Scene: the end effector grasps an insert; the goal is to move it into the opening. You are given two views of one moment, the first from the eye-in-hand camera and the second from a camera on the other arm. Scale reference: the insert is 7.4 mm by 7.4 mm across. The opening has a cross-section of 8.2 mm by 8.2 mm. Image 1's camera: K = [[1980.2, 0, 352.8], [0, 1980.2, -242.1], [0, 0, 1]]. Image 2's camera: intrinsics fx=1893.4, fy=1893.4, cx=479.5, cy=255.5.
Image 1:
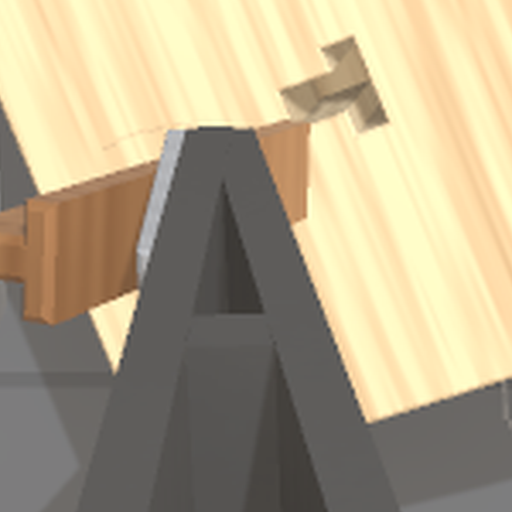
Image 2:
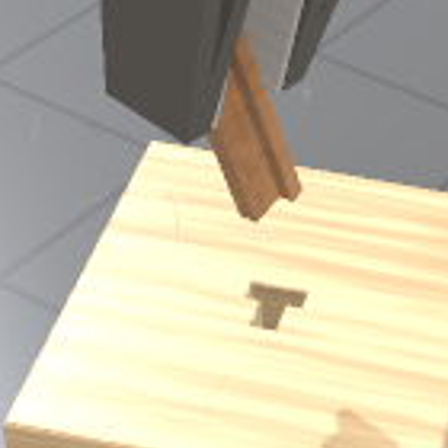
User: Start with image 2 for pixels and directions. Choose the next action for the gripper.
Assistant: Tilt the insert's tail end 13.7 deg right and 4.2 deg away from the camera, pivoting on its tip. Turn it 22.4 deg counterclockwise, as seen from its tail end. Then slide it straight in.
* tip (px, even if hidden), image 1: (268, 164)
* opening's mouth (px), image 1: (327, 96)
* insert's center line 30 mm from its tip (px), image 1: (58, 238)
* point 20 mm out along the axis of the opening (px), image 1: (269, 167)
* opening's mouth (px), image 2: (271, 306)
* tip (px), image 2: (266, 203)
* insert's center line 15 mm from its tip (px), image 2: (235, 125)
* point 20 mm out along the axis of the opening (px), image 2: (267, 200)
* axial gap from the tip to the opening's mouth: 19.6 mm
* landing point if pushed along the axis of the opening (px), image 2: (270, 307)
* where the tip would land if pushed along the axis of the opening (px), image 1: (326, 95)
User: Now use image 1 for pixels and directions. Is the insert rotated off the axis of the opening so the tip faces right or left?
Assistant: right
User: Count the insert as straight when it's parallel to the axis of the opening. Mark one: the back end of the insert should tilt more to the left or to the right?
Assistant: right
